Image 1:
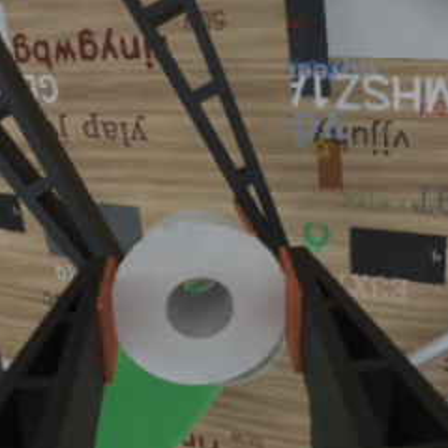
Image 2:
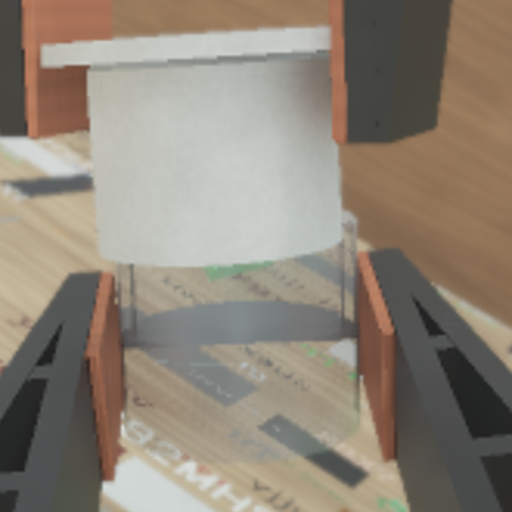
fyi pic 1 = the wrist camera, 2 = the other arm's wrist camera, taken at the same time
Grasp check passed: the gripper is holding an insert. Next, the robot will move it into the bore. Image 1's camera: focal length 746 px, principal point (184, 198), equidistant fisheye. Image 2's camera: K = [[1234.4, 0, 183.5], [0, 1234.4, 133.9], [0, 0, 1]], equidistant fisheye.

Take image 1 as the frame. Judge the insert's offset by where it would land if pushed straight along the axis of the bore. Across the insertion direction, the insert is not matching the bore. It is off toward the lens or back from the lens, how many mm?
Toward the lens, 17 mm.
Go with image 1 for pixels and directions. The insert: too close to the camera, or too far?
Too close
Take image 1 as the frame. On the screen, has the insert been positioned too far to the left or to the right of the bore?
It has been positioned too far to the left.
